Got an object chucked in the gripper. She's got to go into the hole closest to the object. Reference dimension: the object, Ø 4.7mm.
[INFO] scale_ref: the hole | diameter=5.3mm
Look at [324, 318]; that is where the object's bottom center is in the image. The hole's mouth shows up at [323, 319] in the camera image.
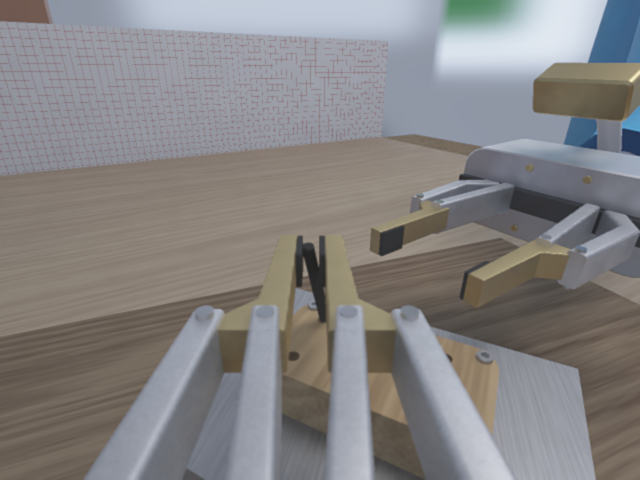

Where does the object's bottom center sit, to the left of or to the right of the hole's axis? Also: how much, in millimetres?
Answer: 0 mm
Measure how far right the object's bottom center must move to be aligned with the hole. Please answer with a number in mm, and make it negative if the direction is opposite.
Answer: 0
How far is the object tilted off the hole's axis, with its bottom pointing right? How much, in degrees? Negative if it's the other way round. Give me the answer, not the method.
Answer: 9
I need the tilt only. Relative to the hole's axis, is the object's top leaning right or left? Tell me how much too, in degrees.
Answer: 9° left
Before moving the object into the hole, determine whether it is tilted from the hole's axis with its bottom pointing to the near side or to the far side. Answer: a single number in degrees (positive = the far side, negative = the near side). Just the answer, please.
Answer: 16
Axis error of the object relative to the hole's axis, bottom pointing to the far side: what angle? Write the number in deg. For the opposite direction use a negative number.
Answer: 16
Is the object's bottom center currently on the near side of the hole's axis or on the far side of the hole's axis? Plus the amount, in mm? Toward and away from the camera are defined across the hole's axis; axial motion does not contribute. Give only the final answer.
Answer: 1 mm to the near side
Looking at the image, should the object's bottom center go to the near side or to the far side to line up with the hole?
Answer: far side
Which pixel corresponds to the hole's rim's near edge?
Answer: [323, 323]
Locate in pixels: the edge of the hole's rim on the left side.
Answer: [317, 319]
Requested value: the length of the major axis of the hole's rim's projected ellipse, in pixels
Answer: 12
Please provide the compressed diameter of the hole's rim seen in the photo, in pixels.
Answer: 7
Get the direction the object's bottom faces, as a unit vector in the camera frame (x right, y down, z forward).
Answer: [0.16, 0.76, 0.63]
